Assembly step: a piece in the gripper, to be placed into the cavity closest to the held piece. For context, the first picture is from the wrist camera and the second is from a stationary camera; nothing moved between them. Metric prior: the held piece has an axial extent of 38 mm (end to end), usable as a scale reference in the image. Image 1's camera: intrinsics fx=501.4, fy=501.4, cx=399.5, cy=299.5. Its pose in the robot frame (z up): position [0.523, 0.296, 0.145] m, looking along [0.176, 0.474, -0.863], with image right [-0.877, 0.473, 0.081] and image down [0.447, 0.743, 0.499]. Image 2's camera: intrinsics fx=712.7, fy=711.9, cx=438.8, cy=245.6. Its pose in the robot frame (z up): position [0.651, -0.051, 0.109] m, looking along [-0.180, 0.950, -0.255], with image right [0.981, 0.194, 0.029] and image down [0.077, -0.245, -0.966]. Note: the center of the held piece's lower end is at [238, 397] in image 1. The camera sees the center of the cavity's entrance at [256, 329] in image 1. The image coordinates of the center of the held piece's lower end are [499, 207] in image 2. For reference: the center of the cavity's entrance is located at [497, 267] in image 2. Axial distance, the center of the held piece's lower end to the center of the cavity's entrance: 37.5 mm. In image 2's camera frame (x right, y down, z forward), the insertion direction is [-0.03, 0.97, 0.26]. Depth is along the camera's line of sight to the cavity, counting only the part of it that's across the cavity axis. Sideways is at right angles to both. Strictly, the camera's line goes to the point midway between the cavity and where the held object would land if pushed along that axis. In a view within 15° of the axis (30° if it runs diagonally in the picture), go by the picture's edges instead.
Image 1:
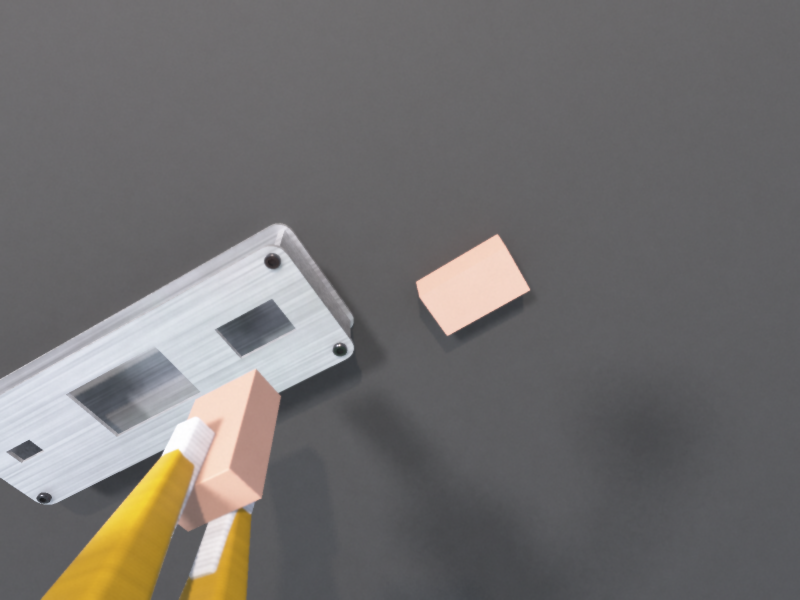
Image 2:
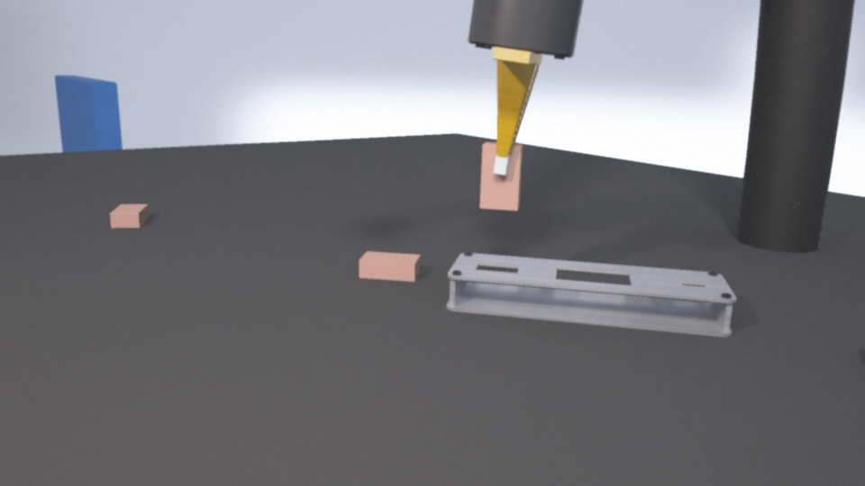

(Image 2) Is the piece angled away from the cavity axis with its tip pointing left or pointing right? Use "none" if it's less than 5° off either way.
none
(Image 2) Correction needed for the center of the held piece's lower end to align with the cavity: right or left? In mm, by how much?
right, 0.6 mm
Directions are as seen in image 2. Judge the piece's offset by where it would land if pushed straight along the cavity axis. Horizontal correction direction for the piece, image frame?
right
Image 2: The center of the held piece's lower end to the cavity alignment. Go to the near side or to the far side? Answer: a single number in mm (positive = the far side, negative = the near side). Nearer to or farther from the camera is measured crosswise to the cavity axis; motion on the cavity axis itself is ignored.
-0.6
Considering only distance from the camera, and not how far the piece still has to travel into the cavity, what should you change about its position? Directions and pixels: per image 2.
Move it closer to the camera
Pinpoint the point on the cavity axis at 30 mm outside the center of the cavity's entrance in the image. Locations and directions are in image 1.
[240, 381]
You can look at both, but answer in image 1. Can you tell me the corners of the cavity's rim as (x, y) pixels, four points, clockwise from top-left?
[214, 329], [272, 298], [297, 329], [241, 359]
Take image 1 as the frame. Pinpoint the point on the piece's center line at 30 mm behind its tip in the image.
[215, 475]
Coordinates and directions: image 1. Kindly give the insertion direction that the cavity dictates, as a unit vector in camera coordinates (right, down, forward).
[-0.08, -0.50, 0.86]
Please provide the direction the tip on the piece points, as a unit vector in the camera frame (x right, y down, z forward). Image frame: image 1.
[-0.08, -0.50, 0.86]
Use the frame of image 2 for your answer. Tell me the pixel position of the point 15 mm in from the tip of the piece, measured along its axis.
[500, 183]
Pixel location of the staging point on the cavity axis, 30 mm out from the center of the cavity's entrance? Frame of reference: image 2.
[500, 220]
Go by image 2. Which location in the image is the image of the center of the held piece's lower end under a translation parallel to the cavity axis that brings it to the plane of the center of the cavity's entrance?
[496, 267]
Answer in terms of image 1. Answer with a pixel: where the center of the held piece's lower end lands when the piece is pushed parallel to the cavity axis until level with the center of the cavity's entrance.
[258, 330]
